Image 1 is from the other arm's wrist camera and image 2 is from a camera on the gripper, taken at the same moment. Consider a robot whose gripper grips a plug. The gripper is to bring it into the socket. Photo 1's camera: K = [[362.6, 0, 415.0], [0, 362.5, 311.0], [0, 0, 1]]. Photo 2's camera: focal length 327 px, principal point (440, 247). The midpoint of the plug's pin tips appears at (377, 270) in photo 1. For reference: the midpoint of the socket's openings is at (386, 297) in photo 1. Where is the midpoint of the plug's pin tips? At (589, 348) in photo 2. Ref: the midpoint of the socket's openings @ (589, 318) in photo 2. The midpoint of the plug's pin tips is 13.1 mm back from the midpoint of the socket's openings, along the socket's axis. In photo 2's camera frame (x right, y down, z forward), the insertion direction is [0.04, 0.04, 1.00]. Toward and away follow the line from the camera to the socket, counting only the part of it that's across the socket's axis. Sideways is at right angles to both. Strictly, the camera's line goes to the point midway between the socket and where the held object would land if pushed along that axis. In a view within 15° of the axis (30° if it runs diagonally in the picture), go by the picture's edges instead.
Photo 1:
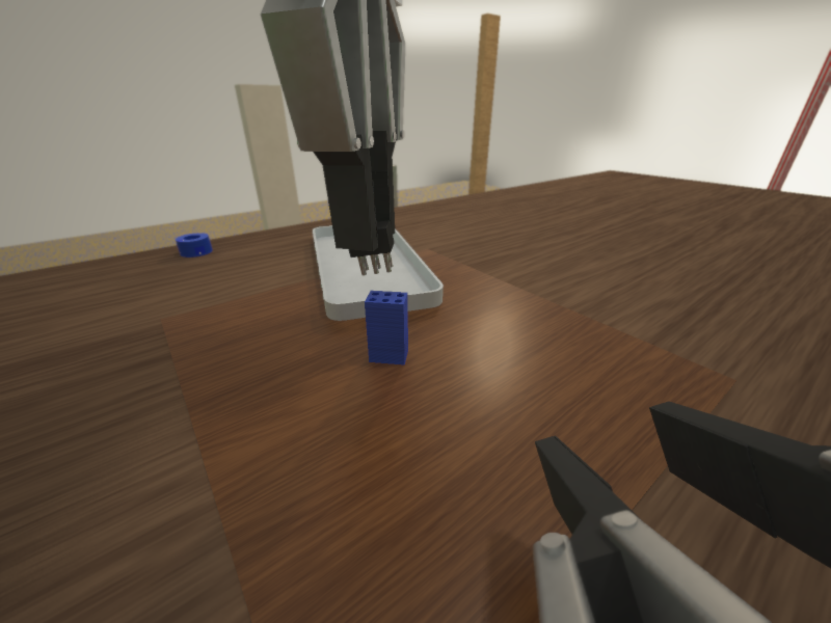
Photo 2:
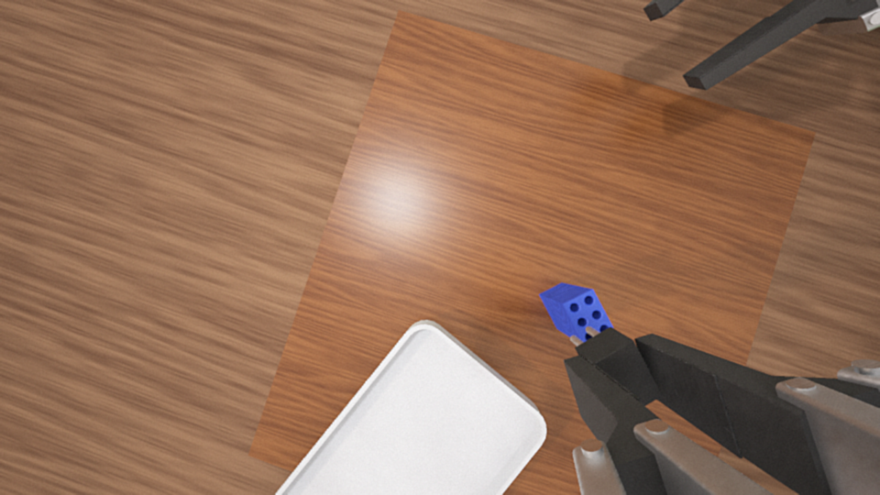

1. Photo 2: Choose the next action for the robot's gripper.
Swing the plug's rear end 4.5° toward the top of the picture and 8.0° toward the viewer, pivoting on its leading end. Turn it 3.3° clockwise, as seen from its rear end. Shift the plug 13 mm toward the top of the picture. Then push it straight in.
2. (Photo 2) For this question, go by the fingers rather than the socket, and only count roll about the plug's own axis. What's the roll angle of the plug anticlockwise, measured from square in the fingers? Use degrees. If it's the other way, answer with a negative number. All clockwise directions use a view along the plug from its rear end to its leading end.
+13.2
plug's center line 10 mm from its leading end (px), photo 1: (374, 255)
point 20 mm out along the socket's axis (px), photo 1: (385, 267)
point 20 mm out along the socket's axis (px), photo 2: (609, 327)
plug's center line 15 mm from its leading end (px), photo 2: (607, 363)
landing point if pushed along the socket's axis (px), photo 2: (578, 341)
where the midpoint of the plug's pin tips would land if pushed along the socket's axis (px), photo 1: (378, 289)
